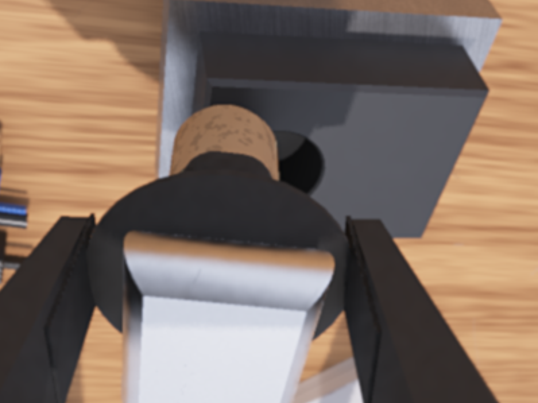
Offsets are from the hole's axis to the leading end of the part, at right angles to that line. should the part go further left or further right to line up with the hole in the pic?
further right

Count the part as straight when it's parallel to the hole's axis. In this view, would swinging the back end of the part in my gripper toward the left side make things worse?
Yes

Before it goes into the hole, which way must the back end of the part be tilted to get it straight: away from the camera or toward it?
The back end must be tilted 6° away from the camera.

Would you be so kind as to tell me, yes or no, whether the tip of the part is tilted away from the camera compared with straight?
Yes

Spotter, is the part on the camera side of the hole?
Yes
